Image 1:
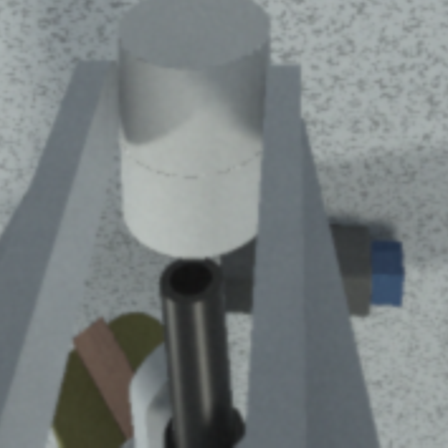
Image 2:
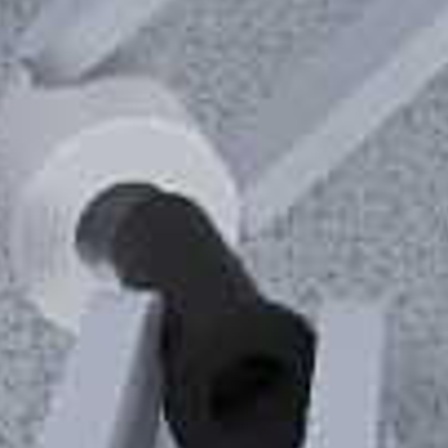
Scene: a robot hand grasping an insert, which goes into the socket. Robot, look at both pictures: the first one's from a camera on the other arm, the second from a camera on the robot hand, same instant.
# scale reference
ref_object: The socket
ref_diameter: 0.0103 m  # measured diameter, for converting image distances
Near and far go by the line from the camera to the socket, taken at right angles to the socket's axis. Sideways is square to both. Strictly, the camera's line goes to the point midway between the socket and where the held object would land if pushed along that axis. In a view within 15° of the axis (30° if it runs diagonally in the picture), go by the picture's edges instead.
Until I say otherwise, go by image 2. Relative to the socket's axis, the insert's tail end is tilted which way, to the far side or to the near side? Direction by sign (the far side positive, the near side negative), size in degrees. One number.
3

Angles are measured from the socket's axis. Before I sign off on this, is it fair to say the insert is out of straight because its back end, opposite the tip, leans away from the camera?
Yes

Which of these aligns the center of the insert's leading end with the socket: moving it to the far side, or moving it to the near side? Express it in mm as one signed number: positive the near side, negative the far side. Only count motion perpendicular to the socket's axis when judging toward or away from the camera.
-1.6

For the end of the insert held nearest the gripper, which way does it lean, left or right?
right

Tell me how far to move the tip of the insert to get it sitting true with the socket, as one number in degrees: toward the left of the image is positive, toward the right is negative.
-2°
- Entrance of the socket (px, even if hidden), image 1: (197, 204)
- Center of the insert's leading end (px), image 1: (190, 278)
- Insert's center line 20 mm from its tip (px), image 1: (200, 390)
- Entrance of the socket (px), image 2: (128, 233)
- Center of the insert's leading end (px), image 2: (162, 244)
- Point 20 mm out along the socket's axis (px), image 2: (164, 312)
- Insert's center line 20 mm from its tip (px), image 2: (217, 337)
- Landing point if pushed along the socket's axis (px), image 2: (143, 206)
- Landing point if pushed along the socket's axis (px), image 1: (189, 217)
